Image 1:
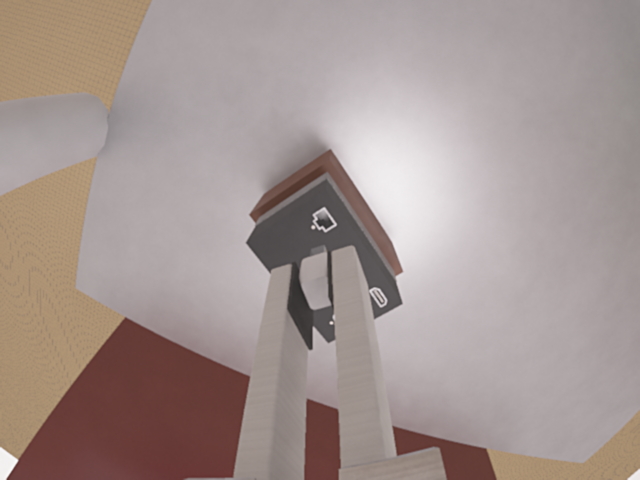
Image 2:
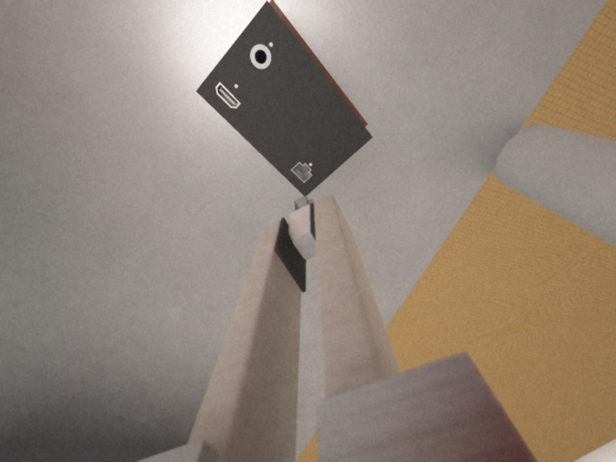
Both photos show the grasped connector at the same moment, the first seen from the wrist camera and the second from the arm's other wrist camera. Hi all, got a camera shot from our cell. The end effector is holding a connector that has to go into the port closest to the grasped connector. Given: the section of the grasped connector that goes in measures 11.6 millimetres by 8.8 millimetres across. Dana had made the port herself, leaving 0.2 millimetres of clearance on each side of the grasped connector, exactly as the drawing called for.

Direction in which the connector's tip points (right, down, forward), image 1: [0.03, -0.34, 0.94]
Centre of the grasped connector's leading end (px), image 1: (321,257)
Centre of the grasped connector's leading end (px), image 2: (305,206)
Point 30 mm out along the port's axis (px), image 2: (303,188)
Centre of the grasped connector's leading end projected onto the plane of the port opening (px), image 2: (301,172)
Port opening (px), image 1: (324,219)
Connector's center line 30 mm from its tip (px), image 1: (319,286)
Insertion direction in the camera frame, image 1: [0.04, -0.38, 0.92]
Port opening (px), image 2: (301,172)

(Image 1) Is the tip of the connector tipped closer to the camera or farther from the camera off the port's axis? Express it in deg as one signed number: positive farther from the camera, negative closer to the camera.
2

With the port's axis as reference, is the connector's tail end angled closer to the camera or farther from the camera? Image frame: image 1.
Closer

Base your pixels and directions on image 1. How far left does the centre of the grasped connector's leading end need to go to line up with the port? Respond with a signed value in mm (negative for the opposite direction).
0.0
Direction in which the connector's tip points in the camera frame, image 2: [-0.06, -0.55, 0.83]
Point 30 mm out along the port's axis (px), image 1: (323,238)
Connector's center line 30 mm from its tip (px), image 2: (308,238)
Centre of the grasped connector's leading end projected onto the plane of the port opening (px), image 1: (324,219)
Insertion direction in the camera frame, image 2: [-0.05, -0.51, 0.86]

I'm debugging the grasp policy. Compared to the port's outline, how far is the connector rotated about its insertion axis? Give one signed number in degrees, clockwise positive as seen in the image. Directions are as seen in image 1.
15°

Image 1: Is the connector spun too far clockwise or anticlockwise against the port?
clockwise
